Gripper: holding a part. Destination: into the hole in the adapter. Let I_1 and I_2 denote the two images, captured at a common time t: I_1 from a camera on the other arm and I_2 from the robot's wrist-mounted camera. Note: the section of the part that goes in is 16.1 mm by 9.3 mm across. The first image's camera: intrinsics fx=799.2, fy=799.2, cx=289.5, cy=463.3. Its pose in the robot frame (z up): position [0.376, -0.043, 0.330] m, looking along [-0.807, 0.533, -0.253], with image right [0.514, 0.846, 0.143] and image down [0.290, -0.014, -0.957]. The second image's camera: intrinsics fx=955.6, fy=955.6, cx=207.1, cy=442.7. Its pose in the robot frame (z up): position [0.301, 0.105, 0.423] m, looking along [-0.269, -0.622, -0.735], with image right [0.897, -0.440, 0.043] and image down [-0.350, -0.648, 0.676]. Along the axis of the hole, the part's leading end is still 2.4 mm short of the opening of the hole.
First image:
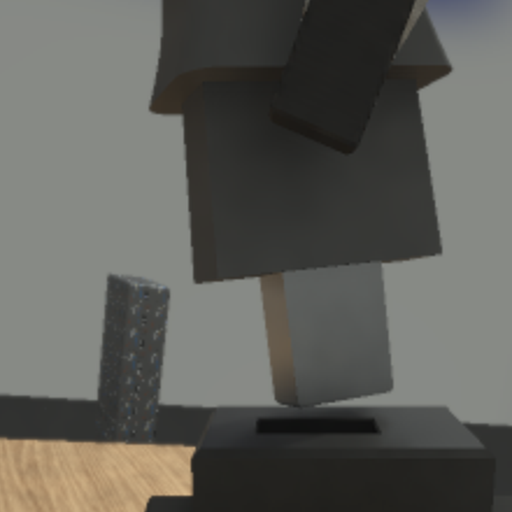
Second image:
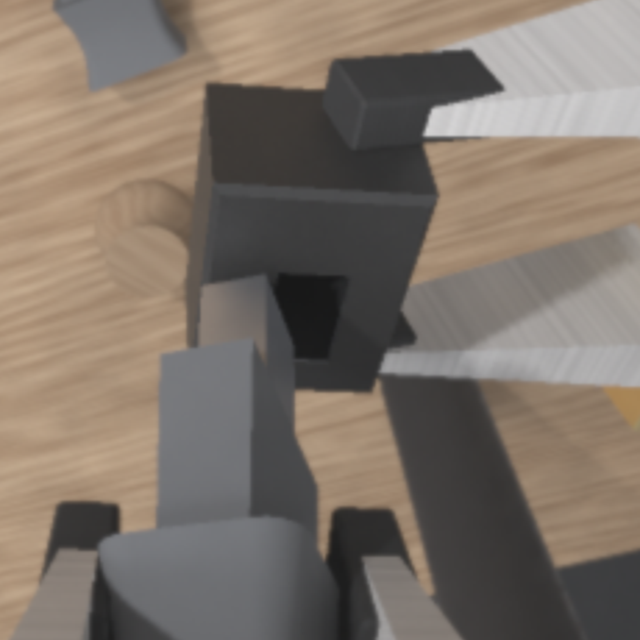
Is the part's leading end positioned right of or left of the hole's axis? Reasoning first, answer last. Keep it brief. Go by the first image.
Leading end at [334, 397], hole at [316, 425]
Gap along the axis ≈ 2.4 mm
Pushed straight in, it lands at [333, 413]
Its miss has a component of 16.8 px right
Scale that way ≈ 6.62 px/mm
Offset = 16.8 / 6.62 = 2.5 mm
So: Right
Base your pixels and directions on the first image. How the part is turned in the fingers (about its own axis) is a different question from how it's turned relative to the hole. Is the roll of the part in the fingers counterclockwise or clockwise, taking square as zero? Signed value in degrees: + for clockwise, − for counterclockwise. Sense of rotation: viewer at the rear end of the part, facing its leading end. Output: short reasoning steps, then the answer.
Across its leading end, its midline runs from [289, 405] to [377, 390]
Square in the fingers, that would run from [285, 404] to [382, 391]
So it's rolled about 20° counterclockwise
So: -20
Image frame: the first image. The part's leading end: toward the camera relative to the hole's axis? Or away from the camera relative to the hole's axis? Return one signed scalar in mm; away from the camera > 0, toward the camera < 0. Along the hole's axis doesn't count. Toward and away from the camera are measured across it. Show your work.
The first image: leading end at [334, 397], hole at [316, 425]
The second image: leading end at [249, 314], hole at [304, 320]
Let g be the gap along the axis, d the offset away from the first image's camera, and s the offset to the right in the first image
s ≈ 2.5 mm
In the first image it looks 4.3 mm out along the axis: 0.98 g + 0.22 d = 4.3
In the second image it looks -7.6 mm across the axis (right is positive): -0.95 d + 0.32 s = -7.6
Solving: g = 2.4 mm, d = 8.8 mm
So: +8.8
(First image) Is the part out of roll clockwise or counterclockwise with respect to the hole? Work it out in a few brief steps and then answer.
Across its leading end, its midline runs from [289, 405] to [377, 390]
Matched to the hole, that would run from [285, 403] to [383, 392]
So it's rolled about 23° counterclockwise
So: Counterclockwise
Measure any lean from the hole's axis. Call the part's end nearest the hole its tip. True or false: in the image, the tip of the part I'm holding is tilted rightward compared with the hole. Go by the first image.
True
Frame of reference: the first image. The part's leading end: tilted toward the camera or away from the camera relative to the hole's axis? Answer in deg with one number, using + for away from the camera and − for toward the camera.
-3
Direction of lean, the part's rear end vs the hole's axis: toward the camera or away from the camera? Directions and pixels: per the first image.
Away
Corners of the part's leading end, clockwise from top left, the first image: [278, 403], [363, 388], [391, 391], [300, 408]
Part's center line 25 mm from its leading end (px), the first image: [315, 232]
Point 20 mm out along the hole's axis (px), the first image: [318, 285]
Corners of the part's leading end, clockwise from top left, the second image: [204, 285], [265, 273], [291, 341], [235, 351]
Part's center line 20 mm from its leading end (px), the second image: [247, 429]
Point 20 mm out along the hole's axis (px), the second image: [319, 422]
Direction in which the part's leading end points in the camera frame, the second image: [0.04, -0.84, 0.54]
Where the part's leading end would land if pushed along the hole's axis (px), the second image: [248, 303]
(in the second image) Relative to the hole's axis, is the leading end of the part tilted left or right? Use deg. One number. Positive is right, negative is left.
+5
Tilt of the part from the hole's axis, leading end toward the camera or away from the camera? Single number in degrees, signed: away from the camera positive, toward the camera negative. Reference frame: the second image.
-6
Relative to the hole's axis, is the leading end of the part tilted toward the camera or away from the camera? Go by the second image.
Toward
